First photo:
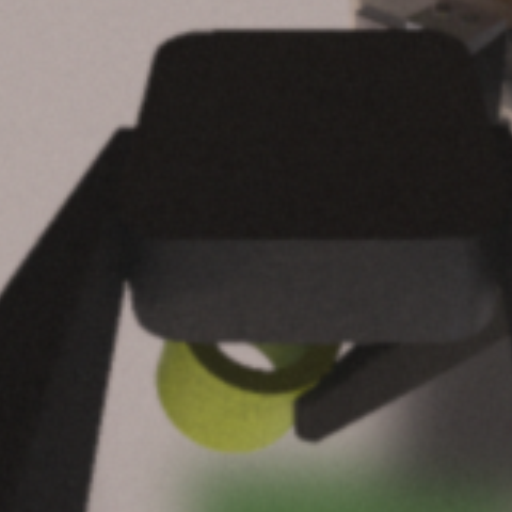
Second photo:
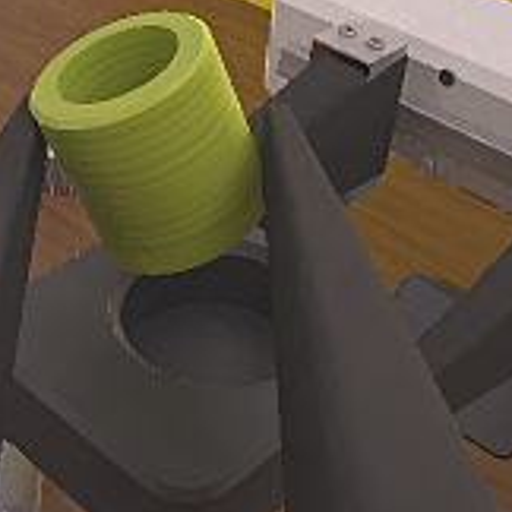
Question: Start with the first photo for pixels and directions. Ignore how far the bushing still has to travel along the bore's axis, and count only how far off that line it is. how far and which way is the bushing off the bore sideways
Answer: 9 mm left

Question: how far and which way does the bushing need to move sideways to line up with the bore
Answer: 9 mm right

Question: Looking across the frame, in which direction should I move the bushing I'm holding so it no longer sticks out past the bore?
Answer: To the right.

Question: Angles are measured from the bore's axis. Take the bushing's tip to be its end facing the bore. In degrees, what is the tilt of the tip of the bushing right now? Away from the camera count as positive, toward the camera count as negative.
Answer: -17.7°

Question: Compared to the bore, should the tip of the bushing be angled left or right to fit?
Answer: Left.

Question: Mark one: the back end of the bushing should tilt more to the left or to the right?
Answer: right
